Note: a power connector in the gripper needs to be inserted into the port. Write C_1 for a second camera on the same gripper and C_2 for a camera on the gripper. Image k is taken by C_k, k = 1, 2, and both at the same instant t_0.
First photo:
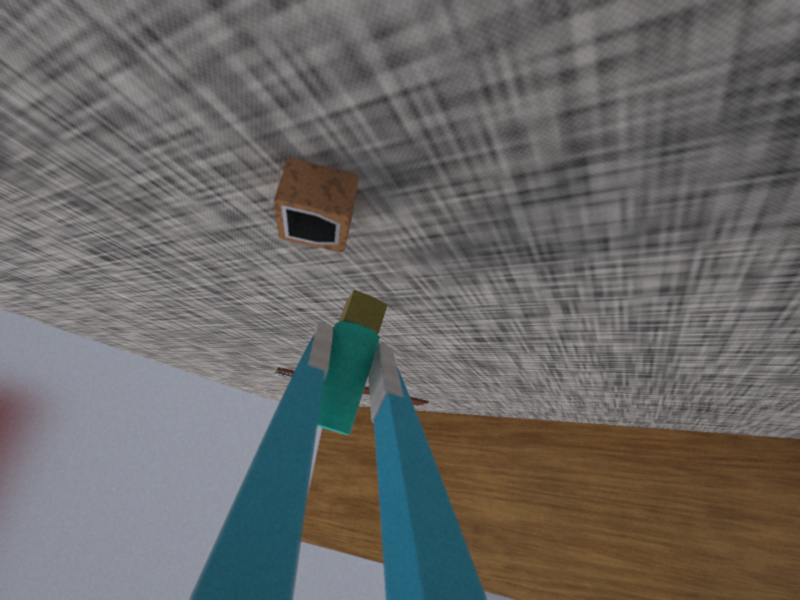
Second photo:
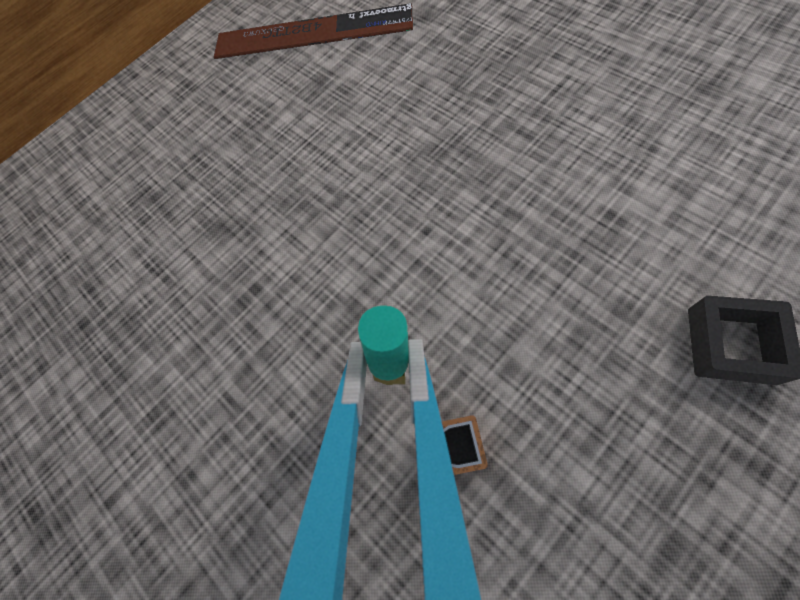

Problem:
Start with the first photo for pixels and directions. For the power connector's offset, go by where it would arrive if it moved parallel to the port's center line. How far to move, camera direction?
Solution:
35.9 mm toward the camera.

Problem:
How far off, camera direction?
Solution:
35.9 mm too far from the camera.

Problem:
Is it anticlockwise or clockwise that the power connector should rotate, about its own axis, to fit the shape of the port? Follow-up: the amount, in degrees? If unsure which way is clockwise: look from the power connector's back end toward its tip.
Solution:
8° anticlockwise

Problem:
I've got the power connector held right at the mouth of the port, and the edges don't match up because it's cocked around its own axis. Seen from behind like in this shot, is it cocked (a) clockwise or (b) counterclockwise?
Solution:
a

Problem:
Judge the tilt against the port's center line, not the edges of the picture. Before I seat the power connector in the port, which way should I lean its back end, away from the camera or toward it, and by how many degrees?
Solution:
Toward the camera, by 3 degrees.
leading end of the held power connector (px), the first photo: (367, 301)
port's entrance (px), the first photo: (311, 228)
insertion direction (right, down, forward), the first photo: [0.15, -0.91, 0.39]
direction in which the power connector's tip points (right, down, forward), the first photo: [0.27, -0.89, 0.35]
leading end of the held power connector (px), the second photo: (389, 369)
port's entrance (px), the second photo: (457, 445)
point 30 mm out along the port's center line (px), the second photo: (456, 440)
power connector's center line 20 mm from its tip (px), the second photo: (387, 354)
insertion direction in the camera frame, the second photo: [0.14, 0.37, 0.92]
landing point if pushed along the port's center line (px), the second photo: (390, 370)
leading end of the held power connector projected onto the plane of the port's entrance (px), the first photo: (369, 292)

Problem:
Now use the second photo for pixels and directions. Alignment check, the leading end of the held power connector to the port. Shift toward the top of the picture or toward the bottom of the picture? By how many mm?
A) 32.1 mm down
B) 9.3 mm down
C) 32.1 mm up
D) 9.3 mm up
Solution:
A

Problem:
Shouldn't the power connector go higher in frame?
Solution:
No
